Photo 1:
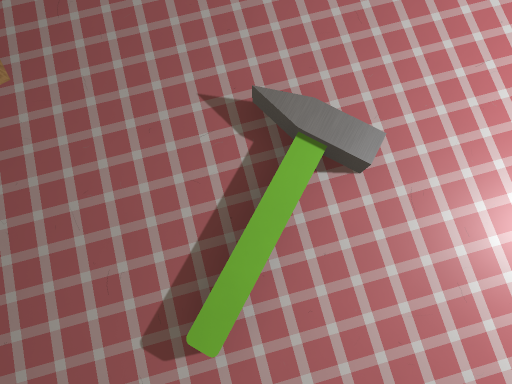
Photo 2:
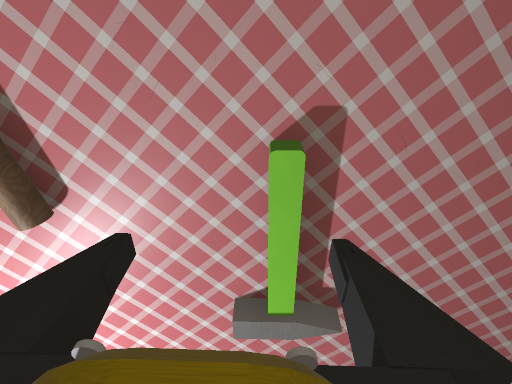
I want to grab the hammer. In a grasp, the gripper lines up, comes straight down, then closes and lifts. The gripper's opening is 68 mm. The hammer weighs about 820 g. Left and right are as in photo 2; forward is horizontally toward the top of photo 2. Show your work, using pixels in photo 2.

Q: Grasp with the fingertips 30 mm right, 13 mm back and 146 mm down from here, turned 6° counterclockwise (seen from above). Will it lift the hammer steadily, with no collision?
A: Open fingertips: (245, 142) and (329, 136)
Their height above the table: 8 mm
Way in: clear.
The fingers overlap it by 15 mm from their tips.
They meet a corner or a slope.
That's too steep for friction to hold.
Answer: No.
